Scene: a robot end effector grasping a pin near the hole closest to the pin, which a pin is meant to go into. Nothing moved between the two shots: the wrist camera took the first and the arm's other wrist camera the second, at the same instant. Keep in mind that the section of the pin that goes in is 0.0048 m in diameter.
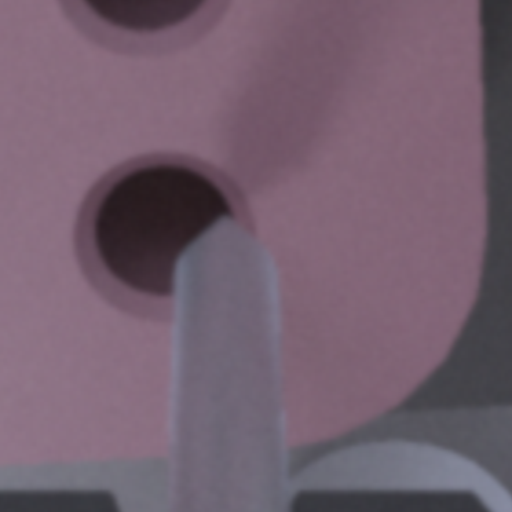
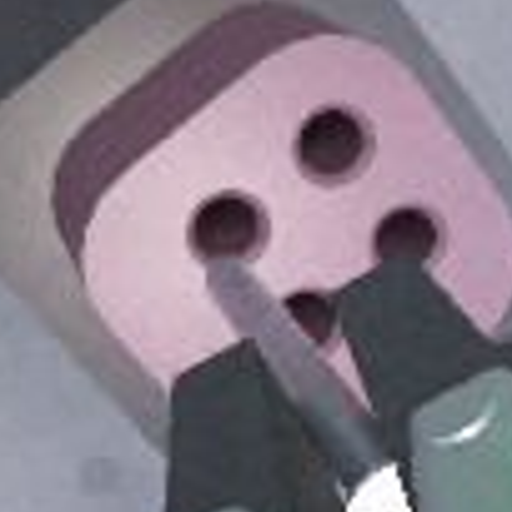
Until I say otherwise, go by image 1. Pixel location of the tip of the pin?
(225, 223)

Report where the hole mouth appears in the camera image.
(164, 237)

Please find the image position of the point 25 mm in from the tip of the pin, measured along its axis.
(227, 443)

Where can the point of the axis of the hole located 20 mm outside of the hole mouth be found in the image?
(157, 391)

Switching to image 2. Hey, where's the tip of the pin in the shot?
(213, 260)

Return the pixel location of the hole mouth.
(228, 231)

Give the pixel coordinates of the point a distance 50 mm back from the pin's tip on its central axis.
(360, 453)

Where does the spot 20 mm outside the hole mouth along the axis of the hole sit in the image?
(282, 295)

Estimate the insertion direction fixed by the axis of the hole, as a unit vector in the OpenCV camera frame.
[-0.14, -0.30, 0.94]

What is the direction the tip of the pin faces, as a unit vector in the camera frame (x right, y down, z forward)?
[-0.12, -0.27, 0.96]

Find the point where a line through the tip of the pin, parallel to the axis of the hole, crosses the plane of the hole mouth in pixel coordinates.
(211, 257)

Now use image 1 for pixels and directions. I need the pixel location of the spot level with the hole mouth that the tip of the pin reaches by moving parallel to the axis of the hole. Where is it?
(225, 215)

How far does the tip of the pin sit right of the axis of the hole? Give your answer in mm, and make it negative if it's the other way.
2.9

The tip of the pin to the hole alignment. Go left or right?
Left

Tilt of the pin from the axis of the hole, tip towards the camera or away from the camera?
Towards

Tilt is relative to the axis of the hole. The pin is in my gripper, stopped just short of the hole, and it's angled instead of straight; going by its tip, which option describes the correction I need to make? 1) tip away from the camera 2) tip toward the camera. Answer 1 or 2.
1

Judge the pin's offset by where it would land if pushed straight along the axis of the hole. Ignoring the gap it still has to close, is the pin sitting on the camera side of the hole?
Yes

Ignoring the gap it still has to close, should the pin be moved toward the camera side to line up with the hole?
No
